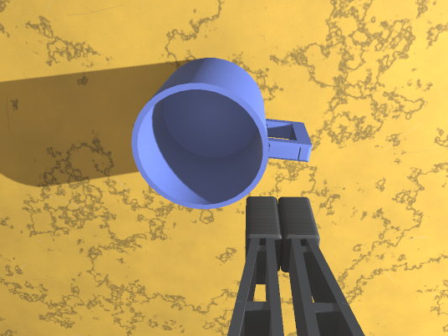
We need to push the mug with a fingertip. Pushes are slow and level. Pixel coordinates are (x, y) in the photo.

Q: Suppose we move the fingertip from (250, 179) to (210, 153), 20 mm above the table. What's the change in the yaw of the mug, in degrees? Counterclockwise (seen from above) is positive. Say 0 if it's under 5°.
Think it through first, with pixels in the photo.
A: In the photo, it goes mostly left.
The center of mass is at (215, 126). Projected to the push's height, it's at (217, 121).
The push's line passes below the center of mass.
Pushing left, below the center of mass, turns it clockwise.
Answer: -29
